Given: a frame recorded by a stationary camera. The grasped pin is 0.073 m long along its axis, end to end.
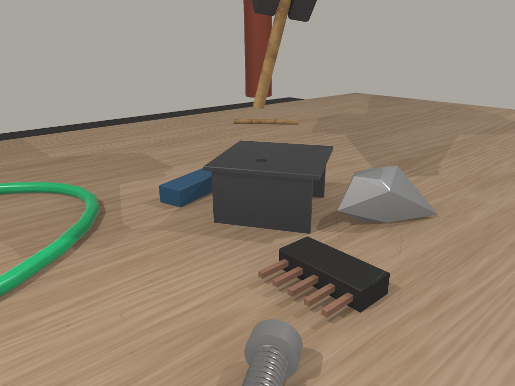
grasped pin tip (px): [258, 107]
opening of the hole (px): [261, 160]
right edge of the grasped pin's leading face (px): [263, 108]
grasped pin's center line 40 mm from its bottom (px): [279, 22]
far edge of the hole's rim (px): [261, 158]
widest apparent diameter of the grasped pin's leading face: 11 px
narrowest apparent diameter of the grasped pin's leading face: 2 px
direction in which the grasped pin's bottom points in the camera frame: [-0.24, 0.89, 0.38]
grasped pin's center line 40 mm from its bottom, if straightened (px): [257, 19]
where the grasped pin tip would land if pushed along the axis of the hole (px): [258, 161]
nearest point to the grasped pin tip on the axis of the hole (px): [261, 107]
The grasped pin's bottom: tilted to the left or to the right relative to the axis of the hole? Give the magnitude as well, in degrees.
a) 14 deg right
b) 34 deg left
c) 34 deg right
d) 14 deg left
d
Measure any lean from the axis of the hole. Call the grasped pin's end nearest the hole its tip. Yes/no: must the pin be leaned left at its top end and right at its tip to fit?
yes
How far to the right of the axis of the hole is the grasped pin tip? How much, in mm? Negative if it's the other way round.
-1.5
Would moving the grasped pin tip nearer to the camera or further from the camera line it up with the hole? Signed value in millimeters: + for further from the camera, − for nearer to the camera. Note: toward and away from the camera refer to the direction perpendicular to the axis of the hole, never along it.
0.9
